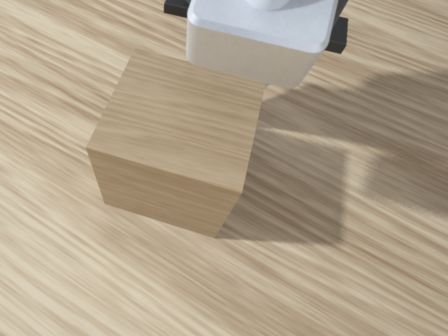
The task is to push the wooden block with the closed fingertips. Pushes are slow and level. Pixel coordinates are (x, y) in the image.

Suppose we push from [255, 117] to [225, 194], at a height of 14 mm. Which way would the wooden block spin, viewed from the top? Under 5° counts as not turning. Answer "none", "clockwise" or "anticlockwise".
clockwise
